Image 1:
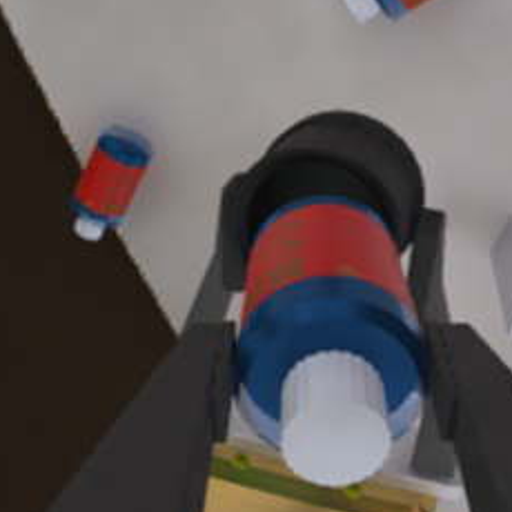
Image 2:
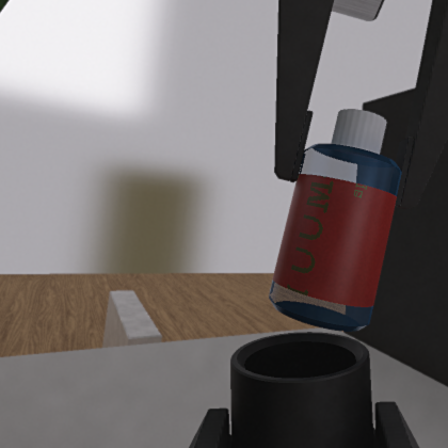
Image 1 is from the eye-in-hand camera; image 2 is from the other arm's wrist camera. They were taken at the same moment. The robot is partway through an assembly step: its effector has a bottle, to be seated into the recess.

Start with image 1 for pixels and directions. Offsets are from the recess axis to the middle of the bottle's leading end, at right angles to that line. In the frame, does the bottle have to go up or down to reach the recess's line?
It has to go up in the frame.

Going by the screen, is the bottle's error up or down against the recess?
The error is down on the screen.

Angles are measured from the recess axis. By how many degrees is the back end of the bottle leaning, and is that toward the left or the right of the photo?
15°, toward the right.

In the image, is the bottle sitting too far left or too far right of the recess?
Right

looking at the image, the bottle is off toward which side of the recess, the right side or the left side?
the right side

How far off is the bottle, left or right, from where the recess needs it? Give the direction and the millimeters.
5.1 mm right
